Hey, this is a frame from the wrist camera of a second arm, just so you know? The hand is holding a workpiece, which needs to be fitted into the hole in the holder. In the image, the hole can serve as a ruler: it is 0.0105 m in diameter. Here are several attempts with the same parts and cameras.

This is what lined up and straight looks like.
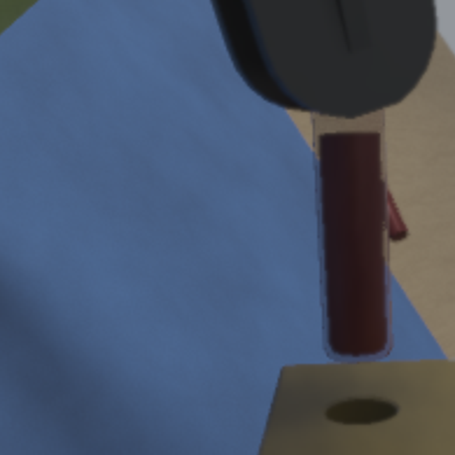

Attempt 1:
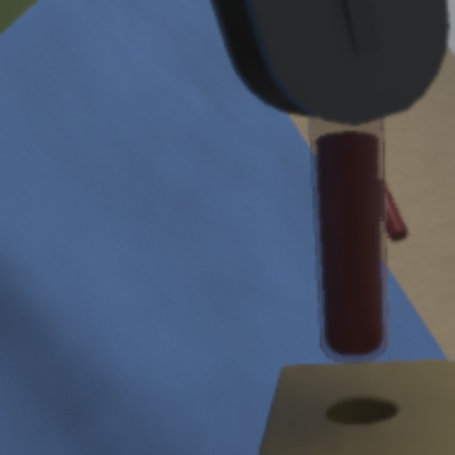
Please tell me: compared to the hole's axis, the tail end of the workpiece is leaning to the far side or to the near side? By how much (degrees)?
10° to the near side
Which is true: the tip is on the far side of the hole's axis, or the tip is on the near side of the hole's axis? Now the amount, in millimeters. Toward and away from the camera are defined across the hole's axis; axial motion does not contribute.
1.6 mm to the far side
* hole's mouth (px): [361, 409]
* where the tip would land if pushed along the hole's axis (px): [357, 405]

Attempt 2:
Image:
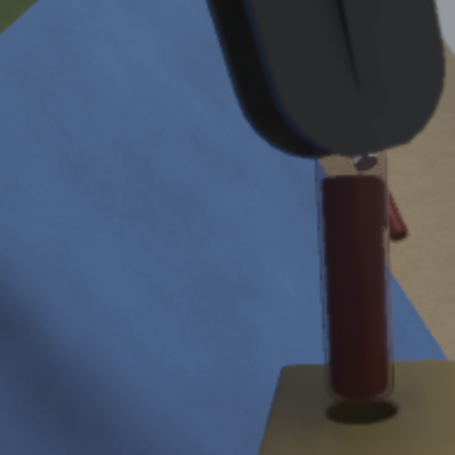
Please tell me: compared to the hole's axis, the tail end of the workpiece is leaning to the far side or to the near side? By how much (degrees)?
0°
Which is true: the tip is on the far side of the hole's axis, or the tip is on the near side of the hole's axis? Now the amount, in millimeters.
0.1 mm to the near side
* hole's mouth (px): [361, 409]
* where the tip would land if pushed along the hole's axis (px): [360, 410]

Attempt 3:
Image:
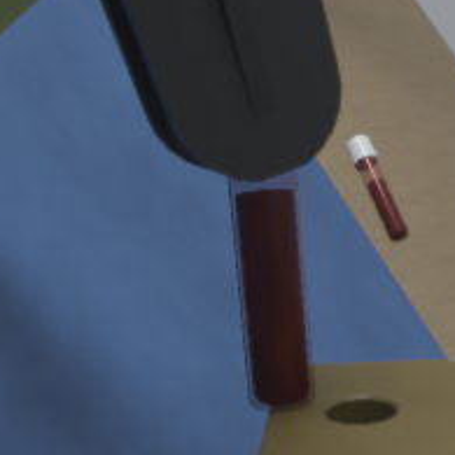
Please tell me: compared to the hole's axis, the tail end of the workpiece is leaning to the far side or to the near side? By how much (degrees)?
1° to the far side
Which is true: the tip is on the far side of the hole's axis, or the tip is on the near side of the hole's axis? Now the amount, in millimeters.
4.5 mm to the far side
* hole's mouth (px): [361, 409]
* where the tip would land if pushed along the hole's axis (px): [283, 403]
